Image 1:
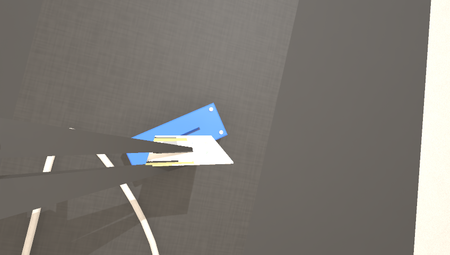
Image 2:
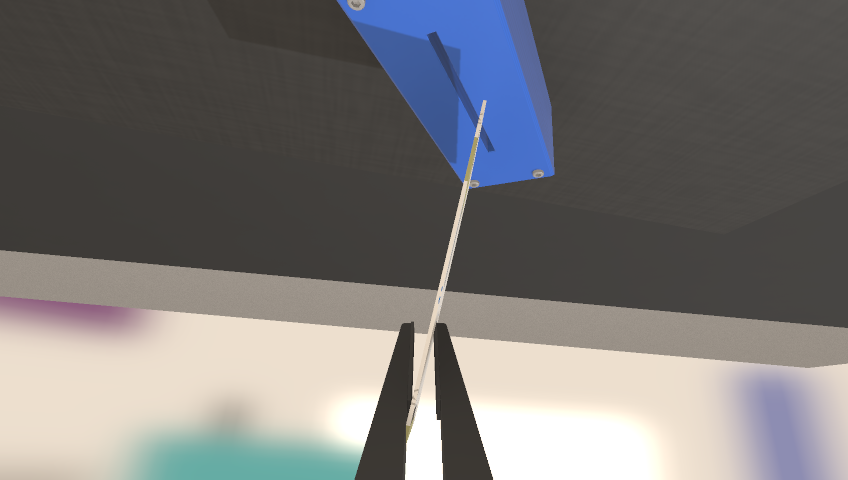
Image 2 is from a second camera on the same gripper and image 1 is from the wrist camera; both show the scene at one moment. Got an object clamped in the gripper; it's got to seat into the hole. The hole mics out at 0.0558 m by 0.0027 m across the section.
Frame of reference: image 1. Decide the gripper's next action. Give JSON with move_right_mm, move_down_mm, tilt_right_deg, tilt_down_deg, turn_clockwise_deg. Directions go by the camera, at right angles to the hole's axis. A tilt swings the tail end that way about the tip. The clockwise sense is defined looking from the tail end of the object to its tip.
{"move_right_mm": -9.7, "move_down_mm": 4.0, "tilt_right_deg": -4, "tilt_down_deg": -9, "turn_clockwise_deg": -24}
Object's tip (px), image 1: [183, 135]
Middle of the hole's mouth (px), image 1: [174, 139]
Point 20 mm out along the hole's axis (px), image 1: [173, 140]
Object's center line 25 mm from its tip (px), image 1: [185, 141]
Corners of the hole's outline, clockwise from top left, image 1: [148, 149], [199, 127], [200, 129], [149, 151]
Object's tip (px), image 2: [474, 151]
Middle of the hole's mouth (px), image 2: [466, 103]
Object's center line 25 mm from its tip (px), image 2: [458, 221]
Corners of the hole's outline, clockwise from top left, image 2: [426, 35], [435, 32], [494, 151], [487, 152]
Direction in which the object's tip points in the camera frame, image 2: [0.24, -0.92, 0.30]
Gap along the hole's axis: 11.3 mm
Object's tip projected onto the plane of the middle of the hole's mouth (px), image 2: [475, 123]
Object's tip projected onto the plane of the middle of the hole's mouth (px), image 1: [184, 135]
